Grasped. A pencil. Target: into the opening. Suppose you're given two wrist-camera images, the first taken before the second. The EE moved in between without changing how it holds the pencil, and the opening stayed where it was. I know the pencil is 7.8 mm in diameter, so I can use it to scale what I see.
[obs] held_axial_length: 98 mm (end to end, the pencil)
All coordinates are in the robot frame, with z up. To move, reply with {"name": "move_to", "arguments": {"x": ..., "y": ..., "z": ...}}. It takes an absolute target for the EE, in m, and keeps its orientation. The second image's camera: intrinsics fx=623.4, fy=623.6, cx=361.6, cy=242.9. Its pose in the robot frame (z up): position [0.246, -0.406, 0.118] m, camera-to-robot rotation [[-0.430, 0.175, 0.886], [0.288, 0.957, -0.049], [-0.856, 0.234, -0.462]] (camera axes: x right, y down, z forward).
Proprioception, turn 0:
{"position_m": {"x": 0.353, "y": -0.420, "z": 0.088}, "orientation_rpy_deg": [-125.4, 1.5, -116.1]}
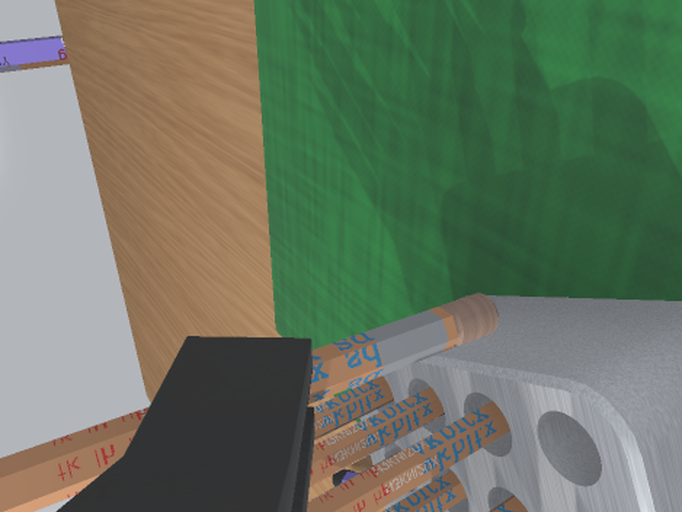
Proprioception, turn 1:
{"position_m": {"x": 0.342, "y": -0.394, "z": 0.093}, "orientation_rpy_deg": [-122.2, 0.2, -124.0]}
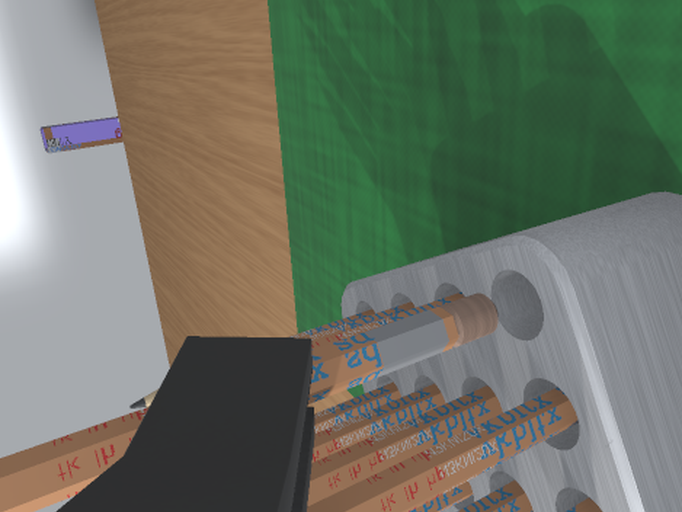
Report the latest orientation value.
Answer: [-122.2, 0.2, -124.0]
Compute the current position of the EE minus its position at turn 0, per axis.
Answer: {"x": -0.011, "y": 0.026, "z": 0.005}
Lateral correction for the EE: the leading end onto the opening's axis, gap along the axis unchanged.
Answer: {"name": "move_to", "arguments": {"x": 0.341, "y": -0.393, "z": 0.093}}
